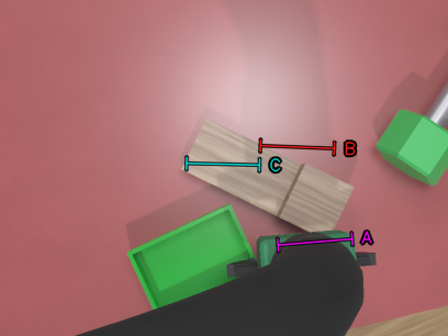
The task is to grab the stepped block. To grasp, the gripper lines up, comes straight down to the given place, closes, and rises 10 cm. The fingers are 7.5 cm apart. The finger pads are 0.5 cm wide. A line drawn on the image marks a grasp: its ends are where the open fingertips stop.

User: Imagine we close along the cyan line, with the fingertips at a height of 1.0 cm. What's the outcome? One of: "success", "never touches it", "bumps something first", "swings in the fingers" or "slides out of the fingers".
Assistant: bumps something first
